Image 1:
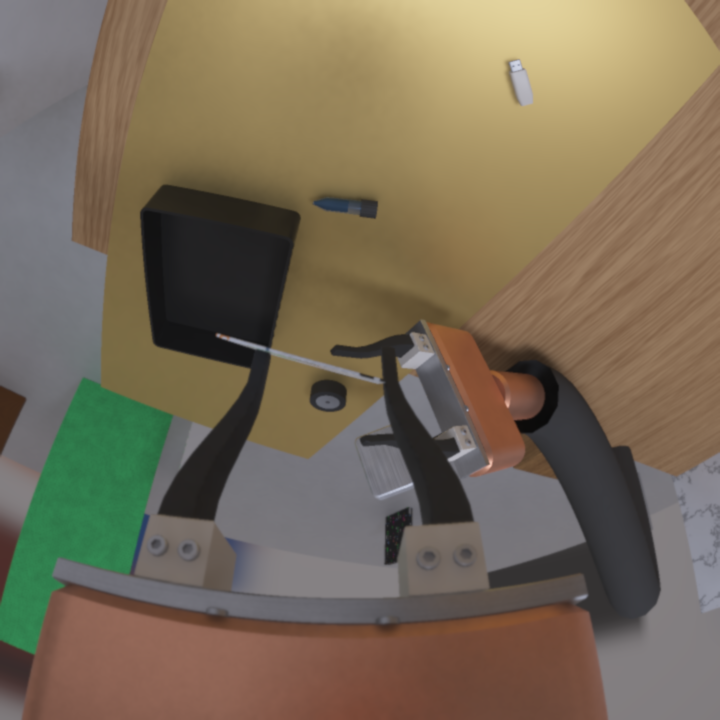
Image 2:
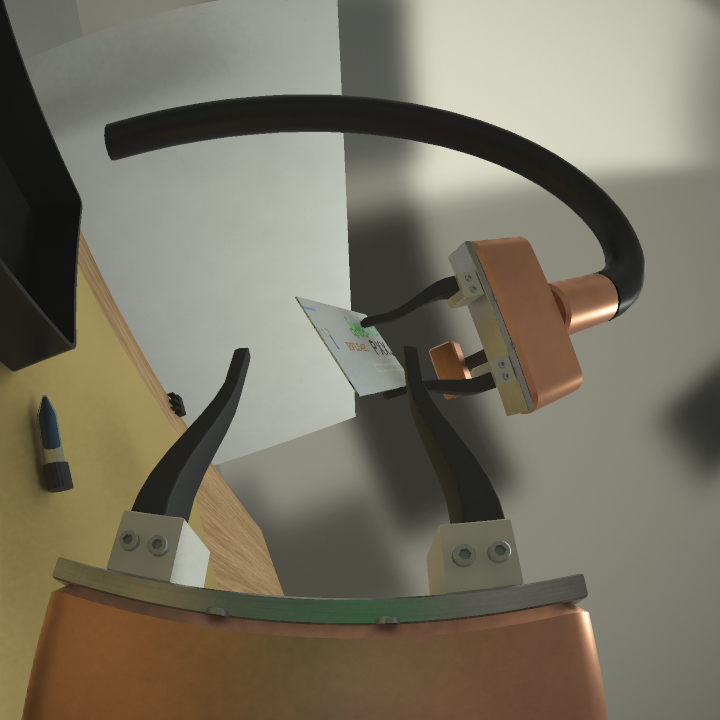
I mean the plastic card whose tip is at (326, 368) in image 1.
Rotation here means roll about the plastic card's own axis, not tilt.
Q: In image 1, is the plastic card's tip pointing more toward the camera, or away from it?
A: Away
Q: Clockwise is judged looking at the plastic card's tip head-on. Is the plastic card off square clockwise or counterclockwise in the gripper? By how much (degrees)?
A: Counterclockwise, 16 deg
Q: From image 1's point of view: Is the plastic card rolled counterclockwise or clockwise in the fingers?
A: Clockwise
